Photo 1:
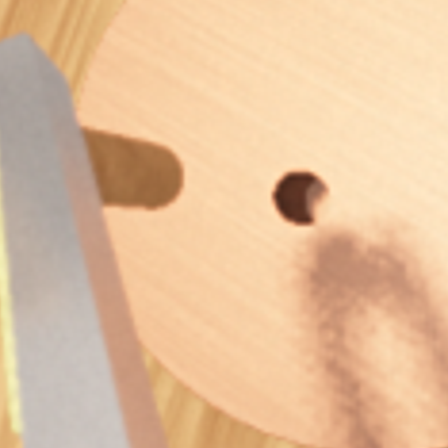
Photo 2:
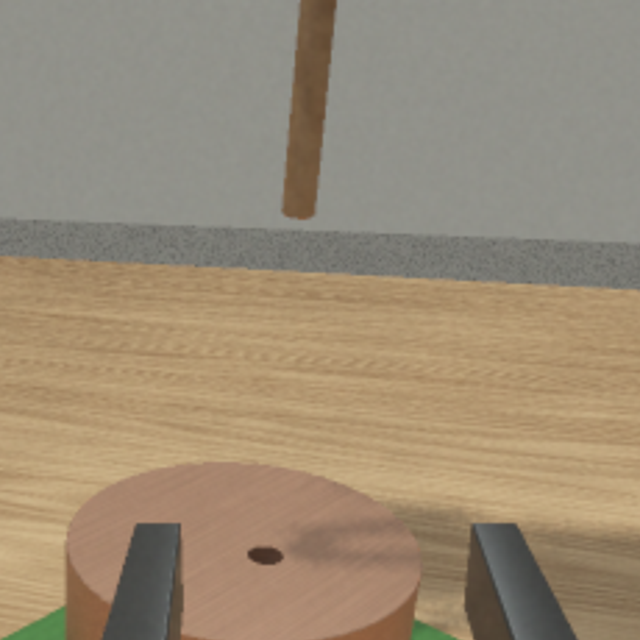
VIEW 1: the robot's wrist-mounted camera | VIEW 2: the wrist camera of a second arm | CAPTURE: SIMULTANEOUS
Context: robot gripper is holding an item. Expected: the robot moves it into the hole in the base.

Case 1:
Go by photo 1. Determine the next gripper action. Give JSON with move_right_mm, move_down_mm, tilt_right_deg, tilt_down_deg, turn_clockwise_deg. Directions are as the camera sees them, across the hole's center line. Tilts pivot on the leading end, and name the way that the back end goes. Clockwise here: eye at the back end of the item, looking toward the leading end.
{"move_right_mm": 0.0, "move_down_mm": 0.0, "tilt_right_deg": 0, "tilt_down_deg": 0, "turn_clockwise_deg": 0}
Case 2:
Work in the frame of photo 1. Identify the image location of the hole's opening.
(301, 197)
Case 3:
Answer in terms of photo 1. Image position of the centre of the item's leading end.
(152, 176)
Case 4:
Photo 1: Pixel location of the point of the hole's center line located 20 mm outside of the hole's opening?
(276, 194)
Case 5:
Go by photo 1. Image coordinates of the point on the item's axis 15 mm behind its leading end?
(111, 170)
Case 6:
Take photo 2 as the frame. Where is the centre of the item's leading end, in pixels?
(298, 215)
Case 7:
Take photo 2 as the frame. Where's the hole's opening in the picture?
(265, 555)
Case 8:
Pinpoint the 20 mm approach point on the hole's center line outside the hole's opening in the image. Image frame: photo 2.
(272, 485)
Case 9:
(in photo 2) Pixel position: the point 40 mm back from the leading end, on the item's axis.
(316, 20)
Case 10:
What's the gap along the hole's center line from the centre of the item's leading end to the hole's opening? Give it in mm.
87.0 mm
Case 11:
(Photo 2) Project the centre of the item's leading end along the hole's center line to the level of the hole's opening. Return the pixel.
(265, 555)
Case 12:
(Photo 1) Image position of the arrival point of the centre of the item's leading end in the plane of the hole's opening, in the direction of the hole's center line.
(301, 197)
